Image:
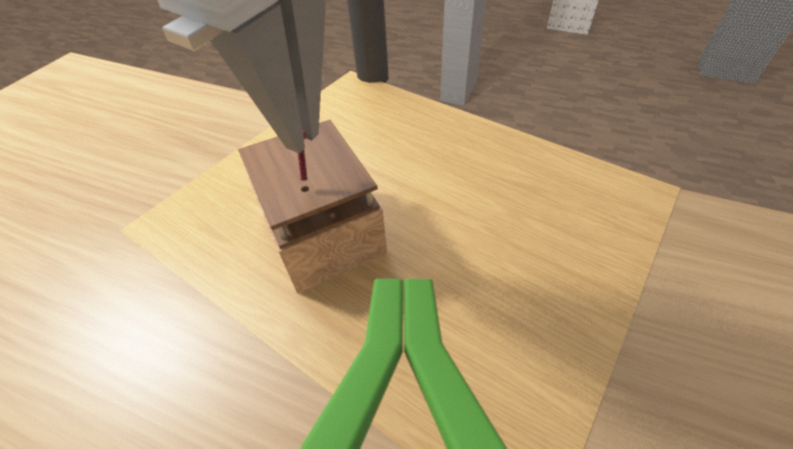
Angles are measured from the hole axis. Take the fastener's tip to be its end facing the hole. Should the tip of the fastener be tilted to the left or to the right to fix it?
The tip should be tilted to the right.

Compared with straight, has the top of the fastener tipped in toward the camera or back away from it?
It has tipped 15.2 degrees back away from the camera.

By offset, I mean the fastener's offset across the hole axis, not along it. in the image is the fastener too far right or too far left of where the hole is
too far right

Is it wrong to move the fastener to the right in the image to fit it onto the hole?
Yes

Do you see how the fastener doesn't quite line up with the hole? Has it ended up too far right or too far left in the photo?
It's ended up too far right.
